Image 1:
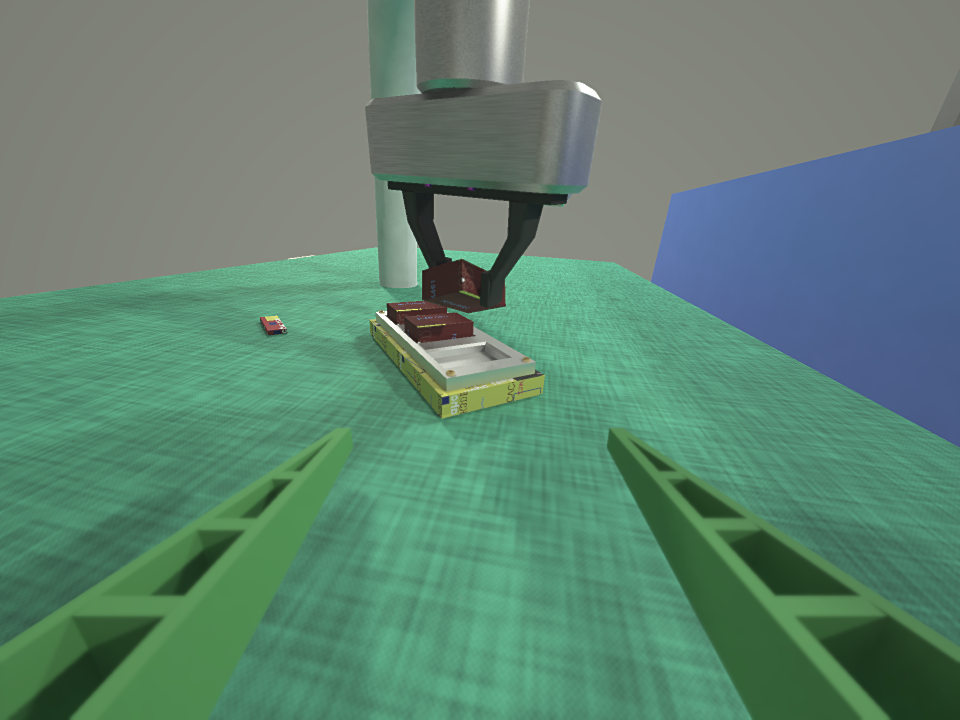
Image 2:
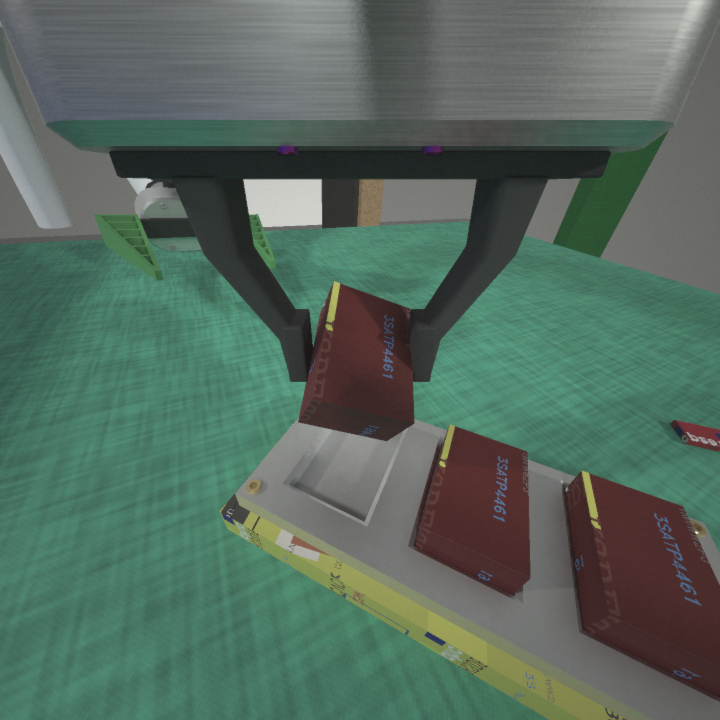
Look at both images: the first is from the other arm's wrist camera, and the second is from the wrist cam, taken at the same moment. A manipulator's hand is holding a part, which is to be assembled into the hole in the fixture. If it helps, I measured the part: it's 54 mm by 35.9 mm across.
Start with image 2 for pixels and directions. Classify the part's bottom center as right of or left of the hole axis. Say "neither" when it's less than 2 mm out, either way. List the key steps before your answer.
Bottom at (350, 372), hole at (352, 451)
Gap along the axis ≈ 42.7 mm
Pushed straight in, it lands at (347, 436)
Its miss has a component of 6.3 px left
Scale that way ≈ 1.97 px/mm
Offset = 6.3 / 1.97 = 3.2 mm
Answer: Left

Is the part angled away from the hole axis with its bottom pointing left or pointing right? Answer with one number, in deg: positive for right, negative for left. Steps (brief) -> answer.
Bottom at (350, 372)
20 mm back along its center line: (369, 347)
If it were straight, that would be at (352, 332)
The difference has a component of 17.2 px right
At about 2.6 px/mm, that's 17.2 / 2.6 = 6.6 mm
Its rear end leans asin(6.6 / 20) = 19° that way, so its bottom points left
Answer: -19

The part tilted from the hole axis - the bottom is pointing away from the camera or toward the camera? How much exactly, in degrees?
20° away

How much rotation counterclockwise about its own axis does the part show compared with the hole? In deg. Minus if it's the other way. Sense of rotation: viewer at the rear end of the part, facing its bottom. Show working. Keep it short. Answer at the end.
Across its bottom, its midline runs from (310, 361) to (387, 382)
Matched to the hole, that would run from (316, 348) to (384, 396)
So it's rolled about 24° counterclockwise
Answer: 24

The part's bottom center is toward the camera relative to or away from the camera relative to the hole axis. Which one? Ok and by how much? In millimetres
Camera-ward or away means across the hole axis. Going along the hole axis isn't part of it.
8.9 mm away
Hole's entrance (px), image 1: (467, 353)
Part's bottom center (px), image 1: (465, 303)
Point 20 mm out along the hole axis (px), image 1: (468, 329)
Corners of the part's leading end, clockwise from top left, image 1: (421, 300), (462, 290), (505, 306), (468, 313)
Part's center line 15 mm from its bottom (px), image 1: (465, 283)
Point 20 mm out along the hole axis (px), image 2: (354, 423)
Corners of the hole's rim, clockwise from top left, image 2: (344, 403), (404, 425), (364, 519), (288, 482)
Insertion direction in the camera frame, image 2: [-0.06, 0.80, 0.59]
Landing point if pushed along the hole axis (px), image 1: (463, 357)

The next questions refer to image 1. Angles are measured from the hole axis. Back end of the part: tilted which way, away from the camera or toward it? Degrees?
Away from the camera, 27°

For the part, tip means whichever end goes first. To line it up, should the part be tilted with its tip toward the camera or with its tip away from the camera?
Tilt it 27° with its tip away from the camera.
